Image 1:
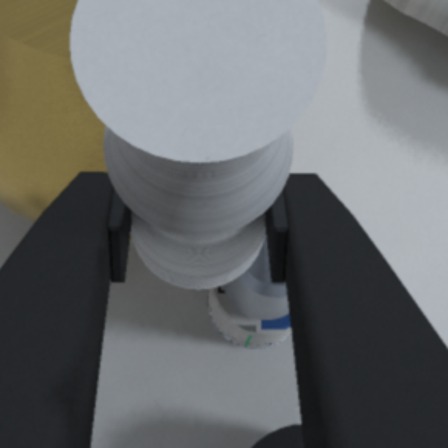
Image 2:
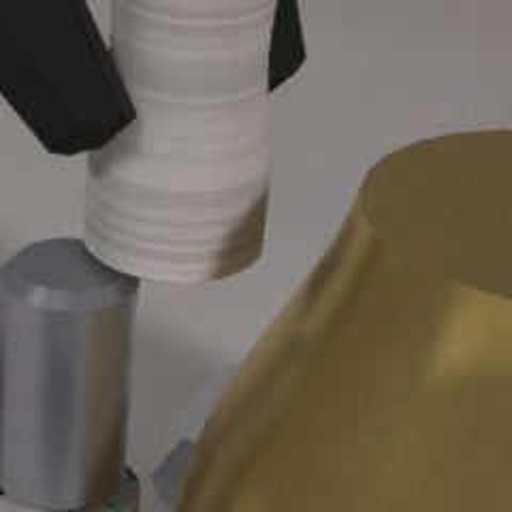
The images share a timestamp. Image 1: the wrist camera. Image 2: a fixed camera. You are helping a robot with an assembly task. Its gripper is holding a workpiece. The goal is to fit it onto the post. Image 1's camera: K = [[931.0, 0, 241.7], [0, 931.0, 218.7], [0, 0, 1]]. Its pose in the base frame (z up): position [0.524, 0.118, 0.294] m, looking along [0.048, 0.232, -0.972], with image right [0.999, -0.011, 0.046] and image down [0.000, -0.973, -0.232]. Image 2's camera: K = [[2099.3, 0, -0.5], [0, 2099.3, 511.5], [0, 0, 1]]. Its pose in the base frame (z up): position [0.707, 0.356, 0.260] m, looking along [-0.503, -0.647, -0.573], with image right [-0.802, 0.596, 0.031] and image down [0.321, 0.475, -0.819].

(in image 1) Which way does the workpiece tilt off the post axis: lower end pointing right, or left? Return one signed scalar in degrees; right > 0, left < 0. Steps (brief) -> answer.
Lower end at [198, 223]
50 mm back along its center line: [199, 140]
If it were straight, that would be at [199, 140]
The difference has a component of 0.0 px right
At about 7.24 px/mm, that's 0.0 / 7.24 = 0.0 mm
Its back end leans asin(0.0 / 50) = 0° that way
So: 0
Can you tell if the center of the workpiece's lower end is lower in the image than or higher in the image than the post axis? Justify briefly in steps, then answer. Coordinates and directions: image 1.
Lower end at [198, 223], post at [278, 245]
Gap along the axis ≈ 1.1 mm
Pushed straight on, it lands at [198, 224]
Its miss has a component of 19.9 px up in the image
Scale that way ≈ 5.1 px/mm
Offset = 19.9 / 5.1 = 3.9 mm
So: Higher
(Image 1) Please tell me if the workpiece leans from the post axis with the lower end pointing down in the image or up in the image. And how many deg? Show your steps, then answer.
Lower end at [198, 223]
50 mm back along its center line: [199, 140]
If it were straight, that would be at [199, 140]
The difference has a component of 0.0 px down in the image
At about 6.89 px/mm, that's 0.0 / 6.89 = 0.0 mm
Its back end leans asin(0.0 / 50) = 0° that way
So: 0°
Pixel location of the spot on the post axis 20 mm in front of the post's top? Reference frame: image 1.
[288, 220]
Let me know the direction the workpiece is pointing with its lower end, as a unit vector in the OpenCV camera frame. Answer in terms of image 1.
[-0.05, 0.23, 0.97]
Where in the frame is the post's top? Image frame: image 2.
[70, 264]
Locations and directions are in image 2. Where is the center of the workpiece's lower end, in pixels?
[172, 240]
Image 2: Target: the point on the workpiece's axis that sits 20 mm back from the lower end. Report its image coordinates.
[183, 110]
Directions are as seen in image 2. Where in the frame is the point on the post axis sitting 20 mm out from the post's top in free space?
[77, 132]
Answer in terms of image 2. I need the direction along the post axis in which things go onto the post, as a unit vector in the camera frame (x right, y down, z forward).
[-0.03, 0.82, 0.57]
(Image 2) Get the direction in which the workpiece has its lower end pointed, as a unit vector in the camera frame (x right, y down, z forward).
[-0.03, 0.82, 0.57]
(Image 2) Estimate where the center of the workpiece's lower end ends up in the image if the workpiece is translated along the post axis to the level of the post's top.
[171, 247]
